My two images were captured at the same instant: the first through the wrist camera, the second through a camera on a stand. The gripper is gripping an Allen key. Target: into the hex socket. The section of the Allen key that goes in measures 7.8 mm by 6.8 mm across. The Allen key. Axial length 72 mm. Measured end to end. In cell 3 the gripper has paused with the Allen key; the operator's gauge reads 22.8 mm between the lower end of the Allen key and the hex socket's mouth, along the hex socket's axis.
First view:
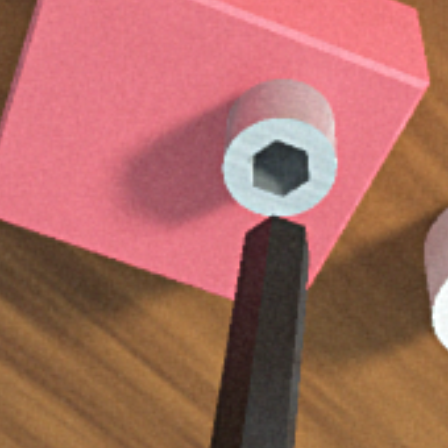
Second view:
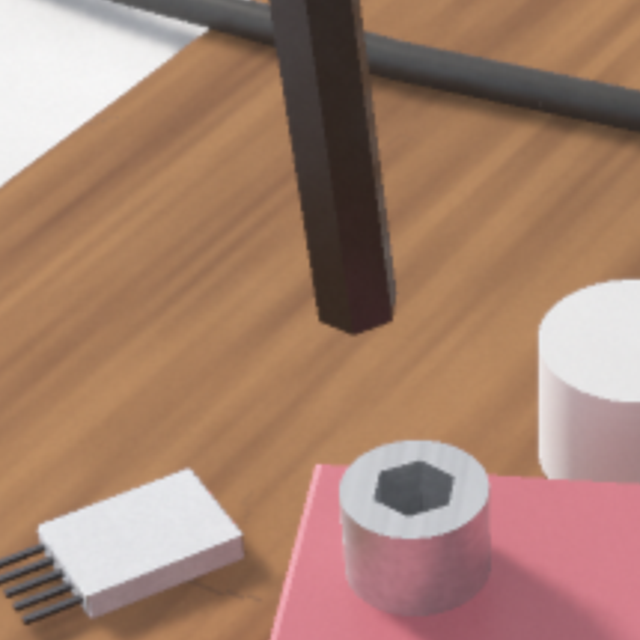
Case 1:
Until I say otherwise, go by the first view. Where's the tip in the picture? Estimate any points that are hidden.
(277, 242)
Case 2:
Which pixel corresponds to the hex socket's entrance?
(279, 169)
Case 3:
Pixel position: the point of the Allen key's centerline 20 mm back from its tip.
(265, 346)
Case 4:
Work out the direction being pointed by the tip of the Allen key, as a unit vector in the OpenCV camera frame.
[0.17, -0.64, 0.75]
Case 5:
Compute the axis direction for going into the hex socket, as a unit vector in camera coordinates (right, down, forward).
[0.10, -0.69, 0.72]
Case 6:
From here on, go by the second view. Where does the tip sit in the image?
(358, 311)
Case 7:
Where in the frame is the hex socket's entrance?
(414, 488)
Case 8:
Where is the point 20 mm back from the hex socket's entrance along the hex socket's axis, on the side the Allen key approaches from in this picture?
(405, 325)
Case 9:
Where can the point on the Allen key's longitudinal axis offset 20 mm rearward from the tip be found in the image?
(333, 135)
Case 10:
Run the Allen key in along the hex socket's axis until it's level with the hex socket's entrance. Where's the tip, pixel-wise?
(371, 498)
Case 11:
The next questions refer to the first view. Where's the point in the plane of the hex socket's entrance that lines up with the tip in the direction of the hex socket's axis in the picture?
(279, 139)
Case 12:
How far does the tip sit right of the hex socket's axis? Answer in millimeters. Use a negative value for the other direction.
0
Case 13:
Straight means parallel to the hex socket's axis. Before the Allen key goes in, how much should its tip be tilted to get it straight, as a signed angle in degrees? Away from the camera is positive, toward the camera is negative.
-3.8°
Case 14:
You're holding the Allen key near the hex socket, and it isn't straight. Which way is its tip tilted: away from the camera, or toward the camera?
away
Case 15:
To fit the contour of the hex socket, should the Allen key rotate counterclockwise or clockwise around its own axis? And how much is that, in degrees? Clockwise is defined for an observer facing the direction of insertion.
clockwise, 2.7°
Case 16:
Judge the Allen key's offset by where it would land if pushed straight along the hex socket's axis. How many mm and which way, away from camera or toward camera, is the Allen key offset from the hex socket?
4 mm toward the camera.
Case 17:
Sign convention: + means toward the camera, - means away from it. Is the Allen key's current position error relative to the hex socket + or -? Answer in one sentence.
The error is +.
